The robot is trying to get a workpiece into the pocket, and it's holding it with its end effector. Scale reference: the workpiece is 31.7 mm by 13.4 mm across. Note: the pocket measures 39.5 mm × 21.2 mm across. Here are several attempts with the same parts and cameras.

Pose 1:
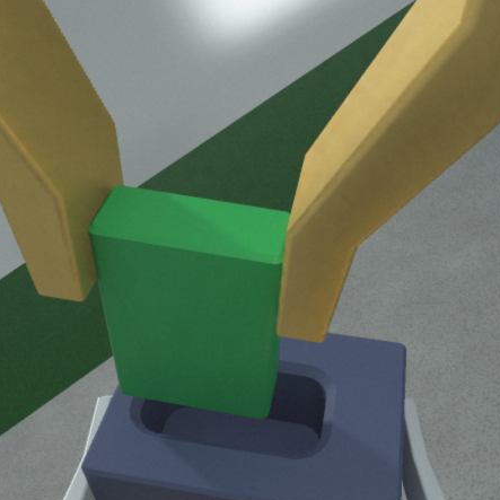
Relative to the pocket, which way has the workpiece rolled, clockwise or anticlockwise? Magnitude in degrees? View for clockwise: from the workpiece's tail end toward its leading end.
Anticlockwise, 1 degree

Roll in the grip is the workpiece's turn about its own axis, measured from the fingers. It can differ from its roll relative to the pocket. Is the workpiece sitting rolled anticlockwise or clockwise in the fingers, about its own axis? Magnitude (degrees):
0 degrees

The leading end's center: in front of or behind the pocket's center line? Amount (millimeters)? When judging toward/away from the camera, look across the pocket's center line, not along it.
Behind, 1.8 mm

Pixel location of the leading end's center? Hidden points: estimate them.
[200, 384]

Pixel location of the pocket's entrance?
[234, 398]

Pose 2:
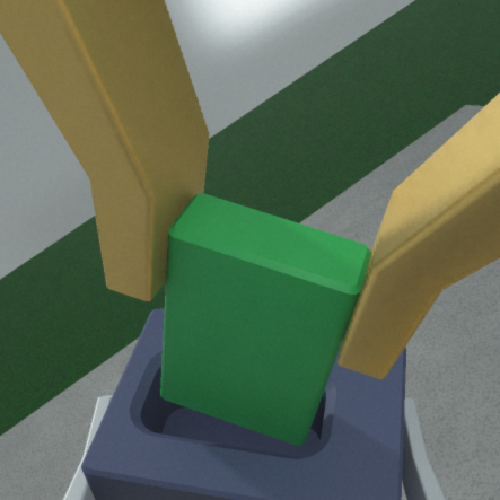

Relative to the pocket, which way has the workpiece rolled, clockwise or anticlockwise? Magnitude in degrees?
Clockwise, 6 degrees

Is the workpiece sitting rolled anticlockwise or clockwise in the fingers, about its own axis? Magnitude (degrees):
0 degrees

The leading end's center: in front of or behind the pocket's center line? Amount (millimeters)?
In front, 2.6 mm

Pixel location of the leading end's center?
[239, 401]

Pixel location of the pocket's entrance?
[234, 398]

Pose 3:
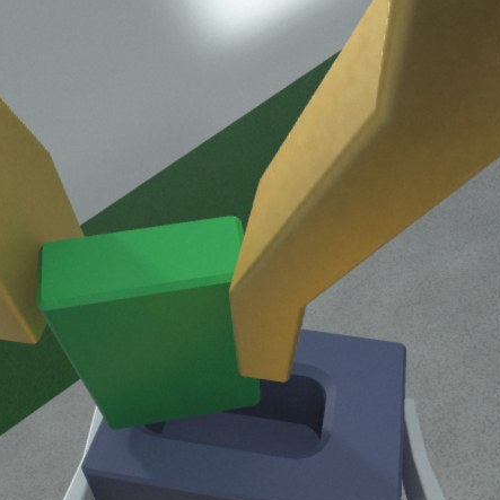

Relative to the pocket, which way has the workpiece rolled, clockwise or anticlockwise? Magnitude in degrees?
Anticlockwise, 21 degrees

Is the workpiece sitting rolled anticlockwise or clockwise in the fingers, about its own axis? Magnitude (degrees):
Anticlockwise, 21 degrees

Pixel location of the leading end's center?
[183, 391]

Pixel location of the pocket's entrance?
[234, 398]

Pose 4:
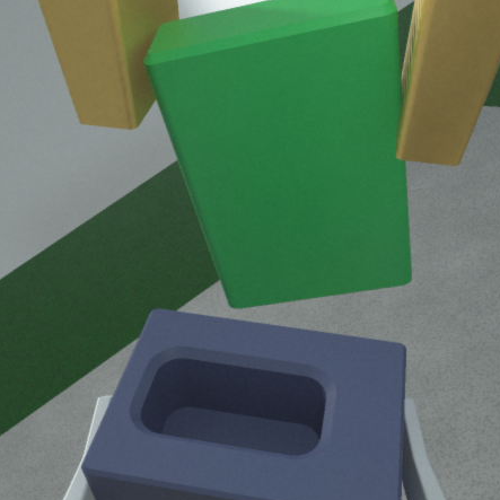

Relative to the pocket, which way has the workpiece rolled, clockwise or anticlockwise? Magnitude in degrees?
Anticlockwise, 9 degrees

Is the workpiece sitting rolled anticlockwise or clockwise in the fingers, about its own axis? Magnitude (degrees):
Anticlockwise, 9 degrees

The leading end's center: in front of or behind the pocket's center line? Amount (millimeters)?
Behind, 1.8 mm

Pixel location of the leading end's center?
[318, 276]

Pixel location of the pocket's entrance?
[234, 398]

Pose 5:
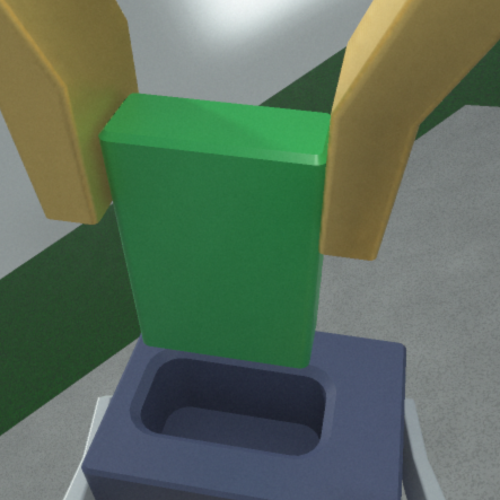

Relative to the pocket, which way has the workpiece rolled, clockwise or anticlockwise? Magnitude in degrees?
0 degrees

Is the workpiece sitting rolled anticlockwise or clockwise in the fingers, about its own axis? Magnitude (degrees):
0 degrees

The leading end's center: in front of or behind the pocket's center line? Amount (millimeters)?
0.0 mm

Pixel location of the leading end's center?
[231, 334]

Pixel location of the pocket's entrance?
[234, 398]

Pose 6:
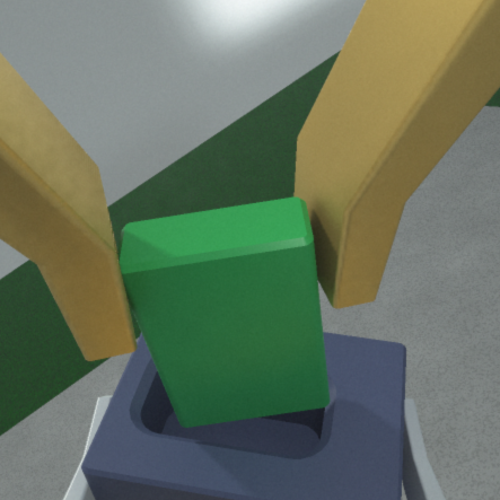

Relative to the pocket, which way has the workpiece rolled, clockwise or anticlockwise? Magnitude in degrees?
Anticlockwise, 15 degrees

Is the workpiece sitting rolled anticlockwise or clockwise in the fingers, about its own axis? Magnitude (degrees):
Clockwise, 13 degrees

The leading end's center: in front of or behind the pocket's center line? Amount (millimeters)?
In front, 1.2 mm

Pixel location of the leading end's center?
[253, 395]

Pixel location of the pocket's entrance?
[234, 398]

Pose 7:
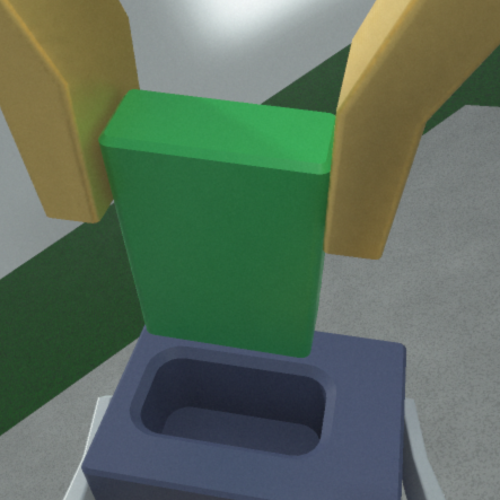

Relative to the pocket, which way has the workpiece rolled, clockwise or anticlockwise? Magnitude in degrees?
0 degrees

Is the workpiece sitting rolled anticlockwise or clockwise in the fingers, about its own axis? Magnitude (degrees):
0 degrees

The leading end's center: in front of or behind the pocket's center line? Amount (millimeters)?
Behind, 2.6 mm

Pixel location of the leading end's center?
[233, 321]

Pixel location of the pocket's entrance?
[234, 398]
